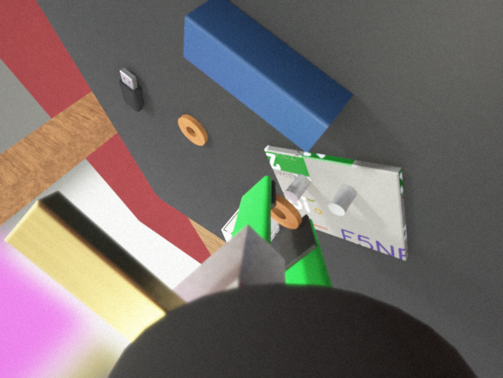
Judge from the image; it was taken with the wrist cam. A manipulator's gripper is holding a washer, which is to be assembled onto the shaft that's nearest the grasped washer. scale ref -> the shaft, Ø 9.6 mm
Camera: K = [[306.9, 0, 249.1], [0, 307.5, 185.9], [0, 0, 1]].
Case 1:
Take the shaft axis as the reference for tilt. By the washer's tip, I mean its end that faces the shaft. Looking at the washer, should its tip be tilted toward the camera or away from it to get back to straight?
away
